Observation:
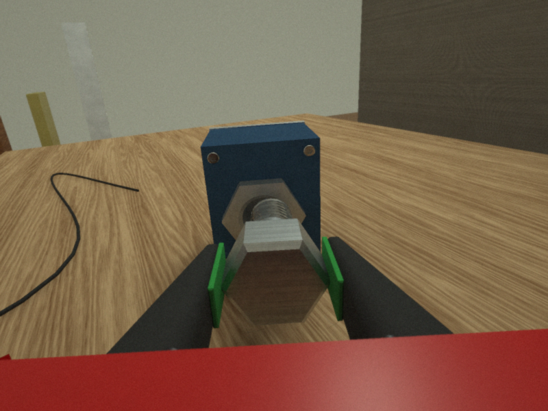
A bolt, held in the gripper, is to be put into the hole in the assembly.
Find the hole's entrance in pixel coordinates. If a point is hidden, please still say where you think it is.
x=263, y=219
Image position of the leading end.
x=271, y=217
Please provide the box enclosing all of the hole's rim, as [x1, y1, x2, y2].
[242, 199, 285, 238]
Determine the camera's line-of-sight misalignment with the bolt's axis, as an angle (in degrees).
23°
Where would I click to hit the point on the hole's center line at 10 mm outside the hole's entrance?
x=265, y=227
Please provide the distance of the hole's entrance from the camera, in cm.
17.0 cm
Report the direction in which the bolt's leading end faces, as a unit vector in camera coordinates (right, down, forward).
[-0.01, -0.37, 0.93]
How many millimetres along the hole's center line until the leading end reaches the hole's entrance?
6.8 mm
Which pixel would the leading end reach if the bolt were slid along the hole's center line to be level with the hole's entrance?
x=270, y=211
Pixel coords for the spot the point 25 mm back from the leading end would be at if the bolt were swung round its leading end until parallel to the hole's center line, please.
x=275, y=241
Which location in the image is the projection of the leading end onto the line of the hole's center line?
x=264, y=224
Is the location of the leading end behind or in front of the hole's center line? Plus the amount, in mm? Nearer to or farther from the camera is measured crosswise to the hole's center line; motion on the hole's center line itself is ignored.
In front, 3.5 mm
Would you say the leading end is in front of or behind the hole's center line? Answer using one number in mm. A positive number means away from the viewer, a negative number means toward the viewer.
-3.5
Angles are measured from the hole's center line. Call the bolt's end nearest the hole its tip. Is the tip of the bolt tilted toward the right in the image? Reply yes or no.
yes
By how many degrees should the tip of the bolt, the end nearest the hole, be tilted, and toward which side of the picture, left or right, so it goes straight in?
3° to the left
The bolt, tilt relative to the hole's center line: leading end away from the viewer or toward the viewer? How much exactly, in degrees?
Away, 1°
